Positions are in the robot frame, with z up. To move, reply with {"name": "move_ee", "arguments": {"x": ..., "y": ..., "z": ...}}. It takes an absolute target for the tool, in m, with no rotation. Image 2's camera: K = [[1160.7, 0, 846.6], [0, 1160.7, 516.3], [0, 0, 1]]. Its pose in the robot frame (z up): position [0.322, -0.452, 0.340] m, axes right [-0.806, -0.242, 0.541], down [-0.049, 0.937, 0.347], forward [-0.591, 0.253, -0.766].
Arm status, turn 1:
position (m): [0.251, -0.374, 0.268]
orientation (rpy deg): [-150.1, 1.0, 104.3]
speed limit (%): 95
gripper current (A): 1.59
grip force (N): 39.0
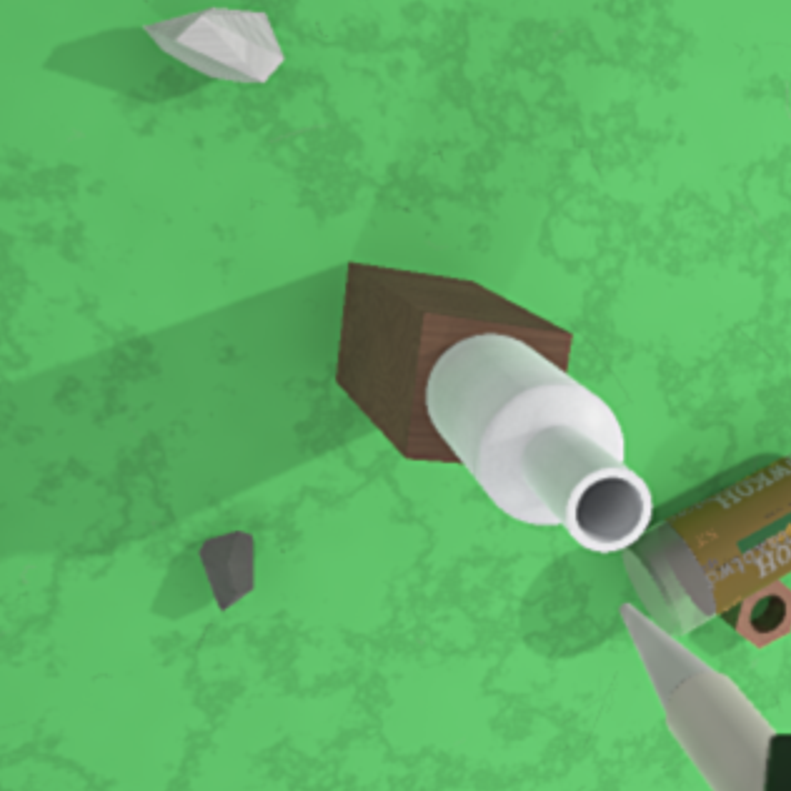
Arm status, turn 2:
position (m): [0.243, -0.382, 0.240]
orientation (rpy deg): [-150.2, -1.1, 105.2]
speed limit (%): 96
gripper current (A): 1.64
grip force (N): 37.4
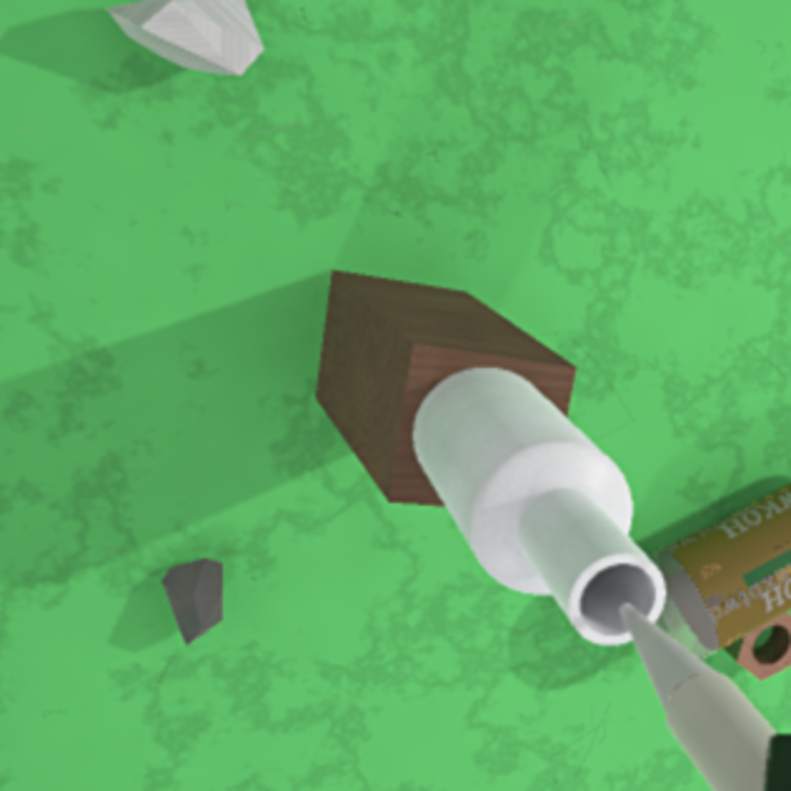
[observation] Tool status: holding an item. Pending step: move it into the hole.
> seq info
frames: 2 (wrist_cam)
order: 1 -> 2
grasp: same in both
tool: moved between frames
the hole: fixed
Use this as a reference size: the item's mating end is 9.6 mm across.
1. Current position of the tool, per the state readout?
[0.243, -0.382, 0.240]
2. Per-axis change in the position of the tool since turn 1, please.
[-0.008, -0.008, -0.028]
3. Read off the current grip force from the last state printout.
37.4 N
